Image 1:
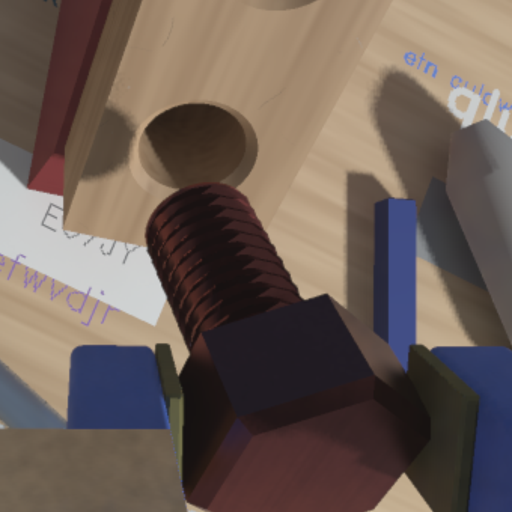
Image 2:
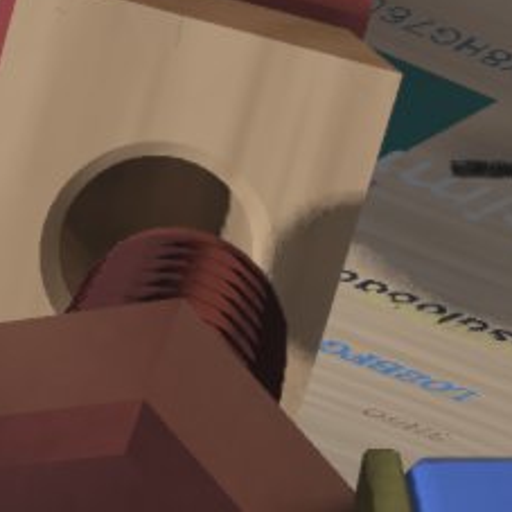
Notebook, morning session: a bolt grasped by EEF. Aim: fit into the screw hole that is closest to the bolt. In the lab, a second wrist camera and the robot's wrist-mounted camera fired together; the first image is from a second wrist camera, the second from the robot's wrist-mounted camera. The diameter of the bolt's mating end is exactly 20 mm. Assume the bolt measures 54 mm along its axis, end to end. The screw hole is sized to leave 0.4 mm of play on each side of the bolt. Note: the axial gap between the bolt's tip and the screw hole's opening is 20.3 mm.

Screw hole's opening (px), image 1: (192, 154)
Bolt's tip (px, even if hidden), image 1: (196, 223)
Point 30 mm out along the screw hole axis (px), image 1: (206, 261)
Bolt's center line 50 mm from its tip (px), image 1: (305, 449)
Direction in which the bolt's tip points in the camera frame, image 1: [-0.19, -0.66, 0.72]
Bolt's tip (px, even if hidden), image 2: (180, 327)
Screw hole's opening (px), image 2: (156, 256)
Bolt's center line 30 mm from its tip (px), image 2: (121, 486)
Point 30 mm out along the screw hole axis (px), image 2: (179, 369)
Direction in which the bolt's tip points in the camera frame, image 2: [0.24, -0.14, 0.96]
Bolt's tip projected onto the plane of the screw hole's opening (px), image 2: (165, 256)
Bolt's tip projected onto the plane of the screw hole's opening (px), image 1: (187, 154)
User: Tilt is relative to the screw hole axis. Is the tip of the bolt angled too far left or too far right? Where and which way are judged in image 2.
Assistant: Too far right
